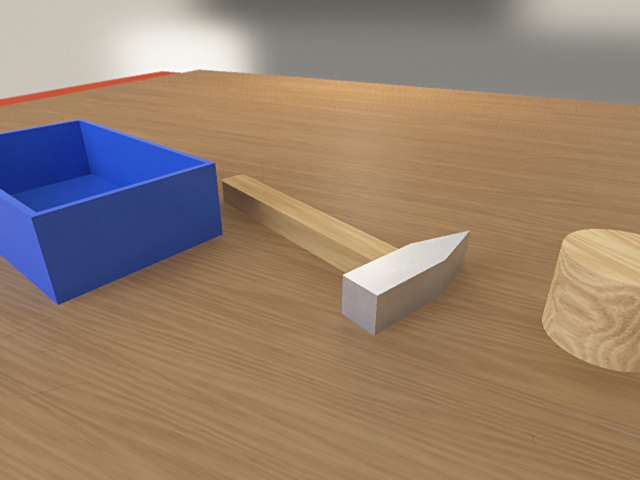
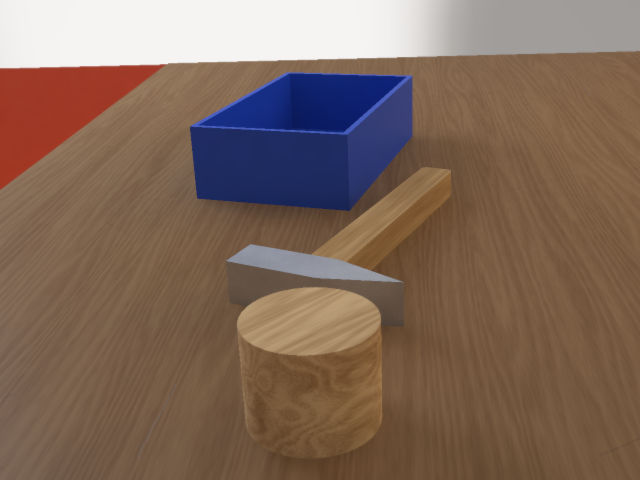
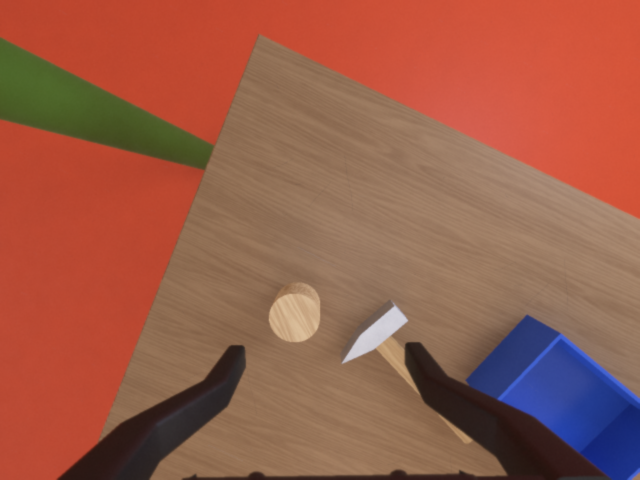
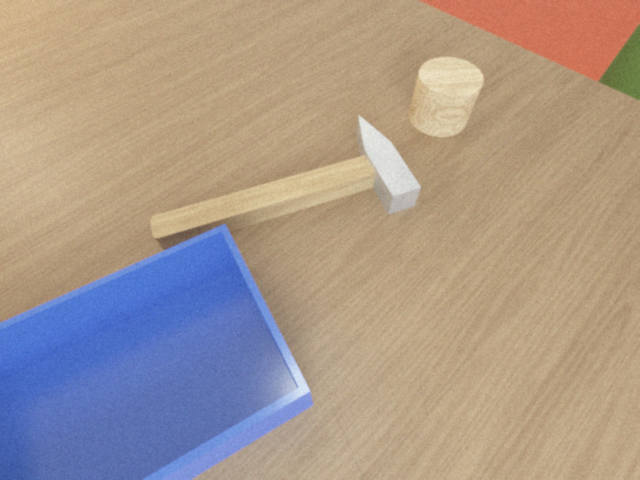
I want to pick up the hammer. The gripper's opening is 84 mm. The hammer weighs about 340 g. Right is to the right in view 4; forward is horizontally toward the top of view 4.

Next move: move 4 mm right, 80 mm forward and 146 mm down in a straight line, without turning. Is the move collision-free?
Yes
